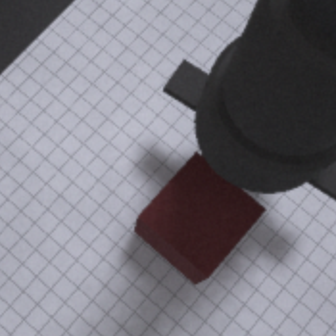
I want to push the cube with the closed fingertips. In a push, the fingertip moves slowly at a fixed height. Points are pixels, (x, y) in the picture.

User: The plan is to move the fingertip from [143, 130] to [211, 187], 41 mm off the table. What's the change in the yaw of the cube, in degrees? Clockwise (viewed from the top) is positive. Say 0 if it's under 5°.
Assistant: 27
